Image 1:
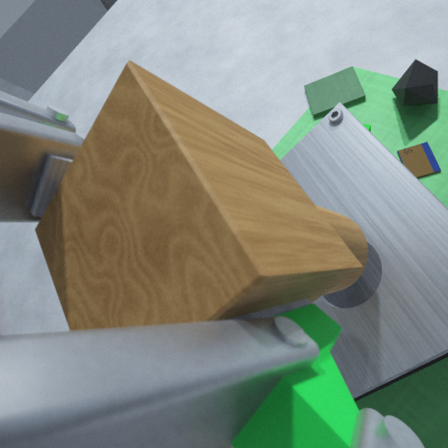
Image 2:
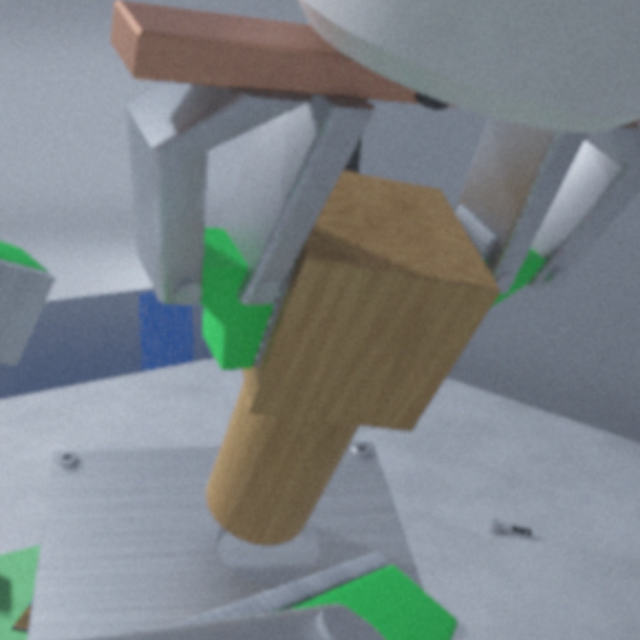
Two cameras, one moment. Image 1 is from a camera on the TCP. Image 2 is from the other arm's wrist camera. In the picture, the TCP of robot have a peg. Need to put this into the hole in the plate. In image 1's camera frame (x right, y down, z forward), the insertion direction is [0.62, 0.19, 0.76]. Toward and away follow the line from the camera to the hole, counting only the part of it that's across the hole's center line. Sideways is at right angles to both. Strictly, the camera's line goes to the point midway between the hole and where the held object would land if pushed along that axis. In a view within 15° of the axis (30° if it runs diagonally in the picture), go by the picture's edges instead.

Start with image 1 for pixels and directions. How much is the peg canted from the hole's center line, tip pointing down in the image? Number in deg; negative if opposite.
-9
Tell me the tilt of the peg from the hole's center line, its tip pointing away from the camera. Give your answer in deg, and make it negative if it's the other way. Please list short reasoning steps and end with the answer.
Tip at (326, 252)
50 mm back along its center line: (258, 250)
If it were straight, that would be at (250, 213)
The difference has a component of 20.3 px toward the camera
At about 2.98 px/mm, that's 20.3 / 2.98 = 6.8 mm
Its back end leans asin(6.8 / 50) = 8° that way, so its tip points away from the camera
Answer: 8
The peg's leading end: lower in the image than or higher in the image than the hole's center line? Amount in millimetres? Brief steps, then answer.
Tip at (326, 252), hole at (342, 271)
Gap along the axis ≈ 16.8 mm
Pushed straight in, it lands at (342, 260)
Its miss has a component of 9.4 px up in the image
Scale that way ≈ 2.37 px/mm
Offset = 9.4 / 2.37 = 4.0 mm
Answer: higher, 4.0 mm
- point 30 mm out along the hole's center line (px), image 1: (311, 257)
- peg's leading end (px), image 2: (257, 501)
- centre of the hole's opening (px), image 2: (267, 543)
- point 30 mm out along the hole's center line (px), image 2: (276, 475)
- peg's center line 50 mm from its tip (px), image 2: (313, 375)
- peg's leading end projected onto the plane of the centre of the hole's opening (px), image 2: (253, 537)
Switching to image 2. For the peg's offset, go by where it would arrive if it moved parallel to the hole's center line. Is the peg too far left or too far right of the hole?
left
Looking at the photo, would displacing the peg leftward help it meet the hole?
No
